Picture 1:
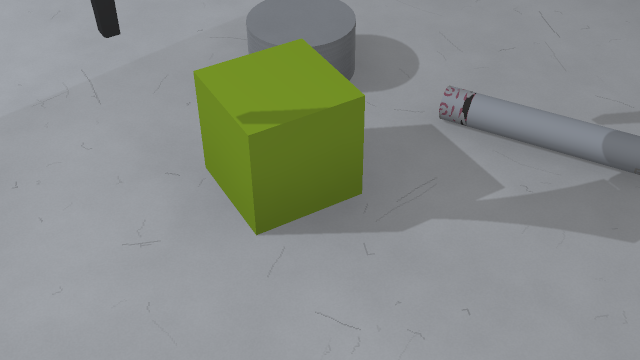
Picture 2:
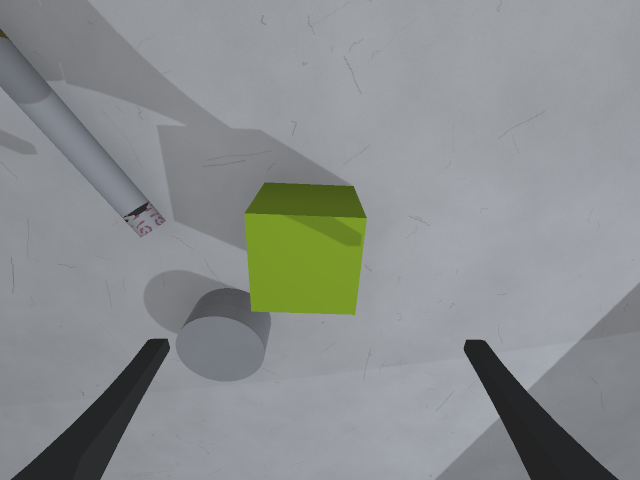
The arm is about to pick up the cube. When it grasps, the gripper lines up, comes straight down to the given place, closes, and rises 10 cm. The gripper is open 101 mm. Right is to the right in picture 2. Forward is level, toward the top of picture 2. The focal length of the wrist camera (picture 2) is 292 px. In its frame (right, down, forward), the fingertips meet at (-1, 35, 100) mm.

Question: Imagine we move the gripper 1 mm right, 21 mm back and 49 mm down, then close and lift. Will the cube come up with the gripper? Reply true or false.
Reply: false

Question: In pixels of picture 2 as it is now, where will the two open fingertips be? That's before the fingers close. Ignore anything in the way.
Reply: (223, 302) and (416, 303)

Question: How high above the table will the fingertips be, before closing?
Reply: 37 mm

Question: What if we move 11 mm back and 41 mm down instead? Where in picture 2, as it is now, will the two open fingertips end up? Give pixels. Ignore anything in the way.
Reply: (214, 296) and (422, 297)

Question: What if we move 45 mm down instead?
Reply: (212, 273) and (422, 274)

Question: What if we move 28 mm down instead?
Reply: (199, 293) and (434, 294)

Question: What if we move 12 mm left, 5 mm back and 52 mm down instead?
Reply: (195, 273) and (393, 274)
